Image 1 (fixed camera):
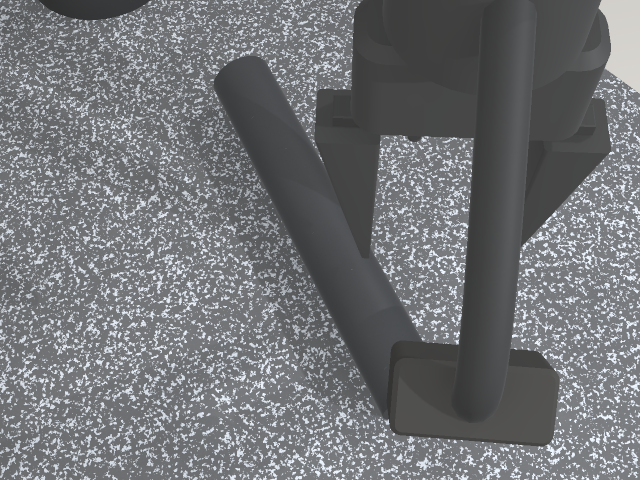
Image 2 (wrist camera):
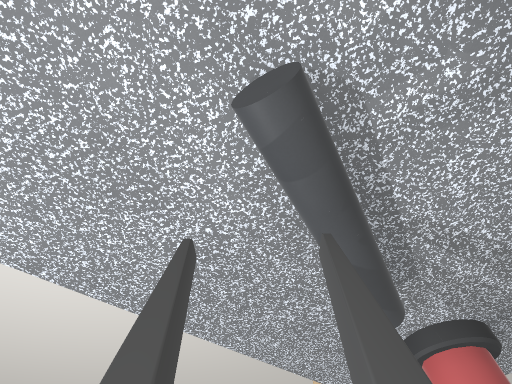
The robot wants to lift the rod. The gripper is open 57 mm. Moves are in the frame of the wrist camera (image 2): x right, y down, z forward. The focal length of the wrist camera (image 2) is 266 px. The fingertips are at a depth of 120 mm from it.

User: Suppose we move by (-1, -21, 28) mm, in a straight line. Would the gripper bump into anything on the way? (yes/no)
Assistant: yes

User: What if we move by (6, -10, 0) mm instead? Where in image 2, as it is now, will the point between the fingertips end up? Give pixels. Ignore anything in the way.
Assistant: (269, 222)

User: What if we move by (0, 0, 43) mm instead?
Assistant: (256, 230)

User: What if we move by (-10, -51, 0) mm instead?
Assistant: (235, 132)

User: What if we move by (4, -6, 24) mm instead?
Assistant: (264, 224)
